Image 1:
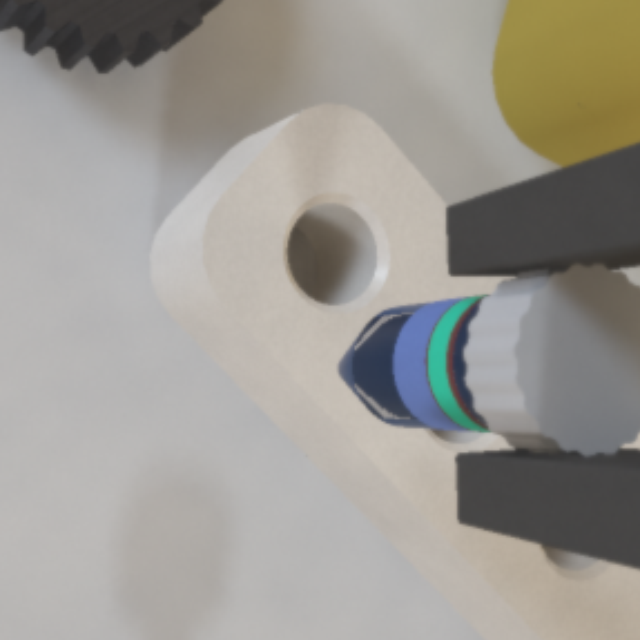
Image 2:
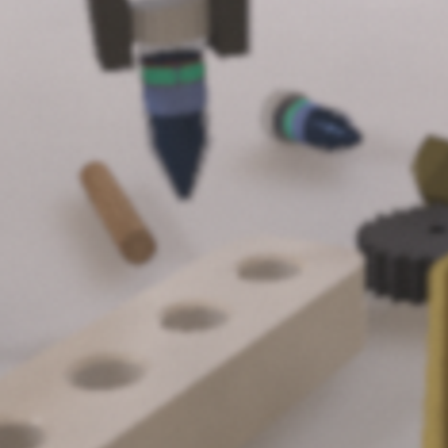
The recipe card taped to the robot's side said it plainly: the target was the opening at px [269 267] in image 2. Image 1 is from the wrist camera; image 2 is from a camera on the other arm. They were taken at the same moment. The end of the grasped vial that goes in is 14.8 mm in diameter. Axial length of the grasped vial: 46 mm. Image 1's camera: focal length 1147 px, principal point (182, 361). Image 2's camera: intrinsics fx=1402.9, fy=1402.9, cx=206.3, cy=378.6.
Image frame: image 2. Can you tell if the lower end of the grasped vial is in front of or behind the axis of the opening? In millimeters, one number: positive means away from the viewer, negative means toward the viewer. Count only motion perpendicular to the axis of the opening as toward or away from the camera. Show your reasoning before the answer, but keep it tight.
Image 2: tip at (184, 200), opening at (269, 267)
Image 1: tip at (349, 368), opening at (337, 253)
Let g be the gap along the axis, d the offset away from image 2's camera, and s the offset to the right in image 2
s ≈ -18.3 mm
In image 2 it looks 16.8 mm out along the axis: 0.93 g + 0.36 d + 0.01 s = 16.8
In image 1 it looks -1.6 mm out along the axis: 0.5 g - 0.8 d + 0.32 s = -1.6
Solving: g = 16.4 mm, d = 4.9 mm
Final answer: 4.9
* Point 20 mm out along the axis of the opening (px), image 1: (412, 236)
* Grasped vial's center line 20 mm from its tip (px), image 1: (437, 365)
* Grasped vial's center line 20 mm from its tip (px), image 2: (177, 115)
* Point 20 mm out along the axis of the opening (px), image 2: (263, 185)
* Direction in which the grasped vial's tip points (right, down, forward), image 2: [0.08, 0.90, 0.43]
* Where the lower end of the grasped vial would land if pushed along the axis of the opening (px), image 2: (190, 265)
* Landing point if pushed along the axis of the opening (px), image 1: (292, 370)
